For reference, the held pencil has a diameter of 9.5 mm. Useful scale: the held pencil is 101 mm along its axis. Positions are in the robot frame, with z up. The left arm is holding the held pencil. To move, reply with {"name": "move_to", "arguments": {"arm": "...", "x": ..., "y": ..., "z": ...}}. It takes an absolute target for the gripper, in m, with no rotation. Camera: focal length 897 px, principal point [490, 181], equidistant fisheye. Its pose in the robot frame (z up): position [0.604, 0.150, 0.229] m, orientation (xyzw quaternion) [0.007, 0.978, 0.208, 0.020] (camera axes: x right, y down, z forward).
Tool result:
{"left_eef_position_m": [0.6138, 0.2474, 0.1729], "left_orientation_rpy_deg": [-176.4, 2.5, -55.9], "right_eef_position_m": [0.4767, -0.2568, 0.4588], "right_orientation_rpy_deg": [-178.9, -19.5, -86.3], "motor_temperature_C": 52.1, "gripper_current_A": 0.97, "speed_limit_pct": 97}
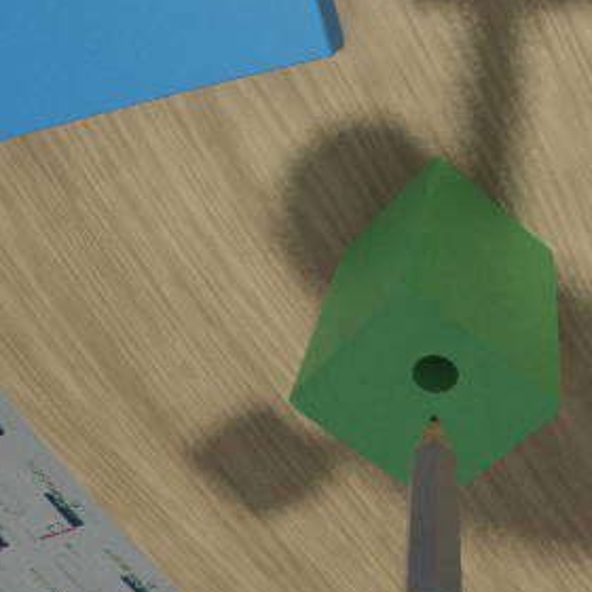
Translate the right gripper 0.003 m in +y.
{"name": "move_to", "arguments": {"arm": "right", "x": 0.4767, "y": -0.2538, "z": 0.4588}}
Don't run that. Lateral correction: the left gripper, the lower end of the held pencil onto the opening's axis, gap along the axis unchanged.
{"name": "move_to", "arguments": {"arm": "left", "x": 0.6147, "y": 0.2465, "z": 0.1729}}
